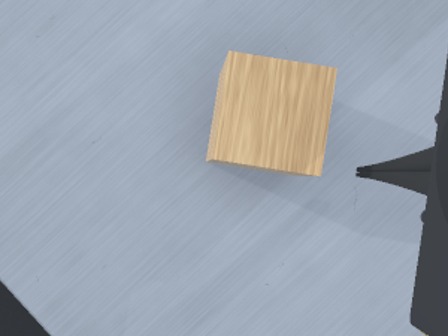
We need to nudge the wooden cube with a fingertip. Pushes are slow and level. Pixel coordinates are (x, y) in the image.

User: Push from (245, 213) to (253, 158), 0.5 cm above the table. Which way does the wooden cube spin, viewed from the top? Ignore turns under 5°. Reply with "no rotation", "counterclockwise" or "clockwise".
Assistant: no rotation
